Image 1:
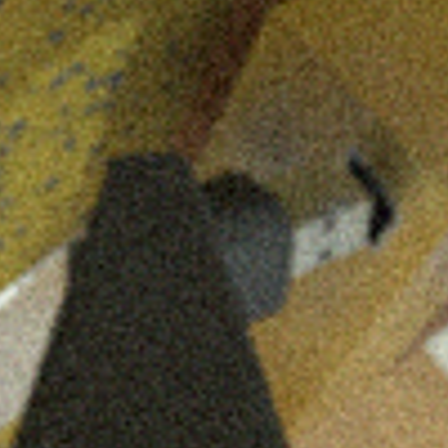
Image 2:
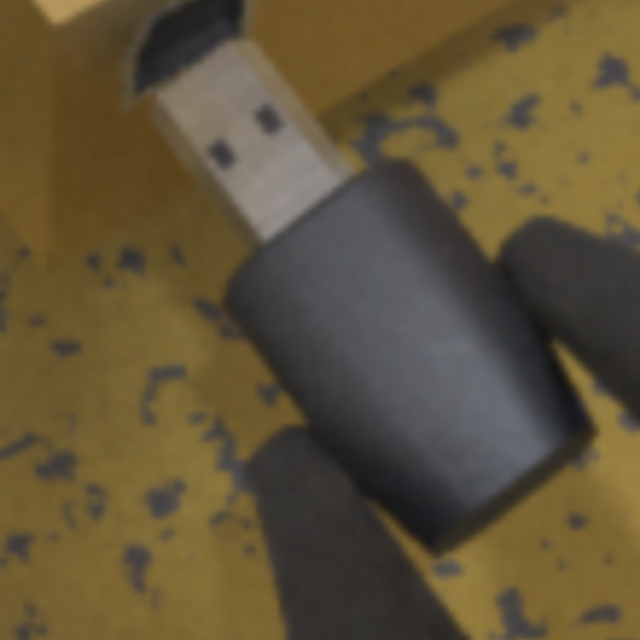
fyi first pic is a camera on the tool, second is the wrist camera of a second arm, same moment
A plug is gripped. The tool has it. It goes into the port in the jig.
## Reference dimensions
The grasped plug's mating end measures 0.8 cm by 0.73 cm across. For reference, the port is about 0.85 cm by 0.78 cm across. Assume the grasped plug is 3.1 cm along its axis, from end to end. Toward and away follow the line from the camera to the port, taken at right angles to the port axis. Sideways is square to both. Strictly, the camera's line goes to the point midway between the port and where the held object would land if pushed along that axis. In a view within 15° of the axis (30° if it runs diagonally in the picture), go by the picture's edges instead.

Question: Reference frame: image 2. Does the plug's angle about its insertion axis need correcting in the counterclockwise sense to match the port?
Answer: No.

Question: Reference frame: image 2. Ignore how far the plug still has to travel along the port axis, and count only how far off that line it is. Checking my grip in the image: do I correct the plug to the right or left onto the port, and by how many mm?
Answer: Right, 1 mm

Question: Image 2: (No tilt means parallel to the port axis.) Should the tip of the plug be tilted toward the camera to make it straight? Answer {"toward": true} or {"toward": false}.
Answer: {"toward": false}

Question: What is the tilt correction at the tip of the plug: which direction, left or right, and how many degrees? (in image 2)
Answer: Left, 3°
